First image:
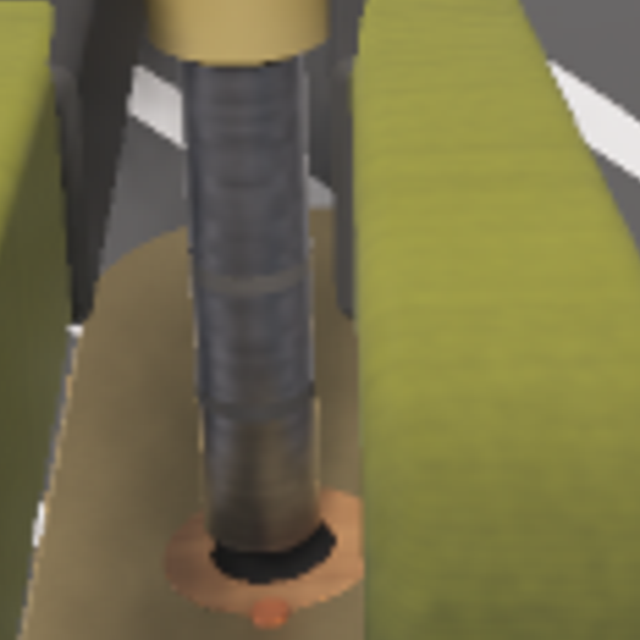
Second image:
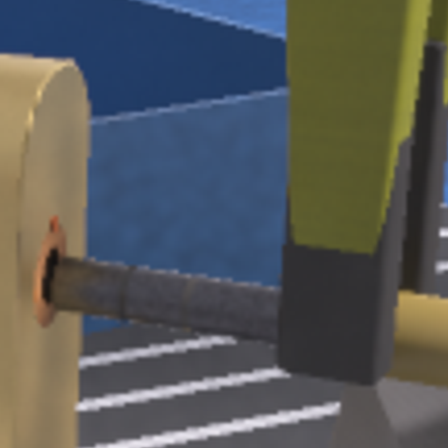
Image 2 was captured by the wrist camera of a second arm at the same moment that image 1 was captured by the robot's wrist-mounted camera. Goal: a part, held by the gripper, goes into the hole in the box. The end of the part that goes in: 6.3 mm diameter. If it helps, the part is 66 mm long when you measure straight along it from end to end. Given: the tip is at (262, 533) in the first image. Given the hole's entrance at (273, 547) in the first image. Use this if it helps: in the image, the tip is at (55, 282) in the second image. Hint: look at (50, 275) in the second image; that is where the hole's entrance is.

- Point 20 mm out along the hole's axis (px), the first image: (220, 219)
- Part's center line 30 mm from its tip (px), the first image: (240, 27)
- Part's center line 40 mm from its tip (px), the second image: (396, 335)
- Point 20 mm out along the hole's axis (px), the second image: (221, 297)
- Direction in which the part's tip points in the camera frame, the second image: [-0.89, -0.17, 0.43]
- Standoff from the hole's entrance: 0.4 mm
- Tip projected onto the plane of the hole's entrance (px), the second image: (52, 281)
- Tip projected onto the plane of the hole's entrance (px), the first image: (263, 539)
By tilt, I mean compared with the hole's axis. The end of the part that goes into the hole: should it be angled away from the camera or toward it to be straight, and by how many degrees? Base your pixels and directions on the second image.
Toward the camera, 6°
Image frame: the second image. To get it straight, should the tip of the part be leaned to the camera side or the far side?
Lean it 6° to the camera side.
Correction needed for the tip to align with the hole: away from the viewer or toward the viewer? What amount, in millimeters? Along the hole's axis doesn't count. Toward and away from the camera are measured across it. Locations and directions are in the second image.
Toward, 0.8 mm
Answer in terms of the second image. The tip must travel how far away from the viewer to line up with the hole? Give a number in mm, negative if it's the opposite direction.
-0.8
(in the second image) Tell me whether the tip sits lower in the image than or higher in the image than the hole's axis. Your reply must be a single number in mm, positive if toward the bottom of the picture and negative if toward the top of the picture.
+0.6
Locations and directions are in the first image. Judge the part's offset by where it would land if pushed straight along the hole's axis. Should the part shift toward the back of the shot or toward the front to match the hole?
Toward the front
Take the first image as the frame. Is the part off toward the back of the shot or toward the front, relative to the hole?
Toward the back
